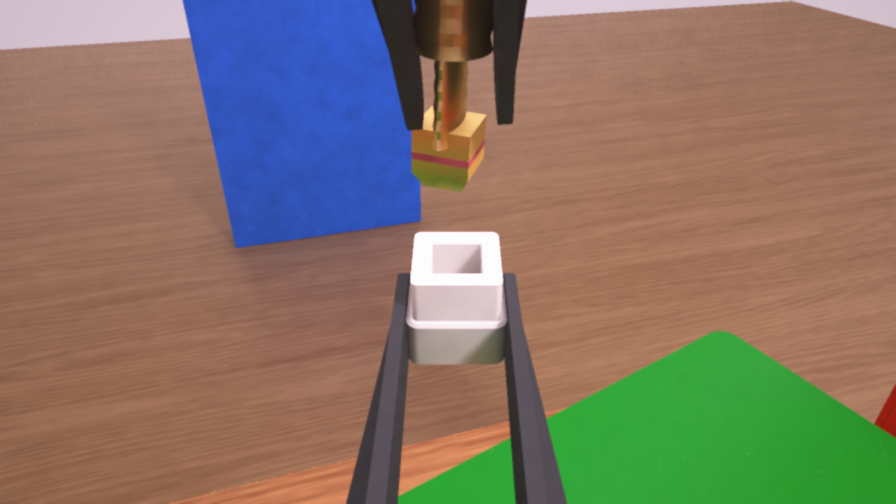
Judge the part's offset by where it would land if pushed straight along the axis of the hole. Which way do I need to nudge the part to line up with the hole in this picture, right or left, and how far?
Right, 1.8 mm
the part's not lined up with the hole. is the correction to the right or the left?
to the right
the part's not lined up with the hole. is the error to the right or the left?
to the left
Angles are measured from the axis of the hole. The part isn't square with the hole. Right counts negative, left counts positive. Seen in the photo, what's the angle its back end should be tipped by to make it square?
2°
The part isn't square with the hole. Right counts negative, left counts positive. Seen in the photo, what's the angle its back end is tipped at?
-2°
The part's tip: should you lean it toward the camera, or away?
away
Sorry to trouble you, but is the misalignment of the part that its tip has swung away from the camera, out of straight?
No
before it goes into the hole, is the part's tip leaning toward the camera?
yes
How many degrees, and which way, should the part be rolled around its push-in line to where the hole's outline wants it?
18° counterclockwise.
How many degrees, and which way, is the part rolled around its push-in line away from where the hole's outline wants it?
18° clockwise.
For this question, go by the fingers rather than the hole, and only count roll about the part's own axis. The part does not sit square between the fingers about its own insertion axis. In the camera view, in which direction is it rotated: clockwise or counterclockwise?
Clockwise
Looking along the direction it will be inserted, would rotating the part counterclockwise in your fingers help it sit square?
Yes
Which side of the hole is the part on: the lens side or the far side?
the lens side
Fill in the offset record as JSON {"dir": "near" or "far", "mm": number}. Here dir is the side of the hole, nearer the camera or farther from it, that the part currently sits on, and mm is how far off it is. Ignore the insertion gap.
{"dir": "near", "mm": 4.4}
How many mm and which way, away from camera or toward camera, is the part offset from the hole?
4.4 mm toward the camera.
